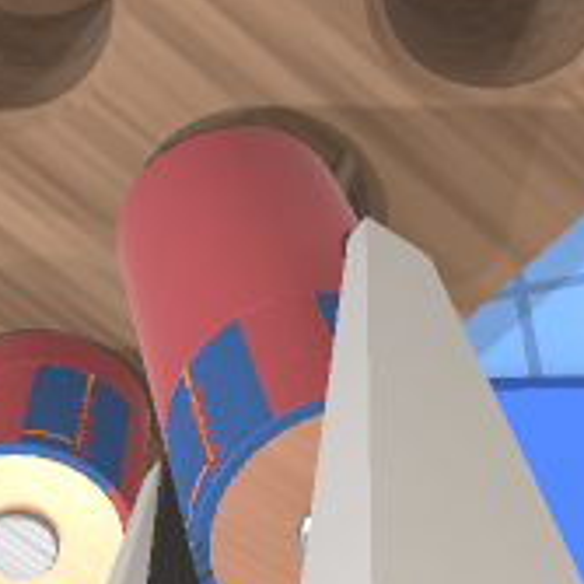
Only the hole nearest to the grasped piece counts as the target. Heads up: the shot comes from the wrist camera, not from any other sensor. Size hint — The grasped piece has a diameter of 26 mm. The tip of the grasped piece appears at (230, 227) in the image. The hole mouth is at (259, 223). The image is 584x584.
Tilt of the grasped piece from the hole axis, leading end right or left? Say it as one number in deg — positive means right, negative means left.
-13
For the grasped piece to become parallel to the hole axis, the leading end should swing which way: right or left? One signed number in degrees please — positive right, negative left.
13
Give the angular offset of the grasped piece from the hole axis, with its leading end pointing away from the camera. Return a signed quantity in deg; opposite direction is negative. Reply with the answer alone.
1
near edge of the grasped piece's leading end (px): (232, 123)
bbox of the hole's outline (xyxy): [147, 122, 371, 319]
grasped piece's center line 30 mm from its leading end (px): (292, 383)
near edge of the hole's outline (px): (262, 121)
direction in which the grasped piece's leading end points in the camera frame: [-0.23, -0.32, 0.92]
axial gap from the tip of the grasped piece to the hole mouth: 5 mm
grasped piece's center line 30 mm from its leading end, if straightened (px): (223, 391)
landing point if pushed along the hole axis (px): (231, 205)
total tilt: 13 degrees
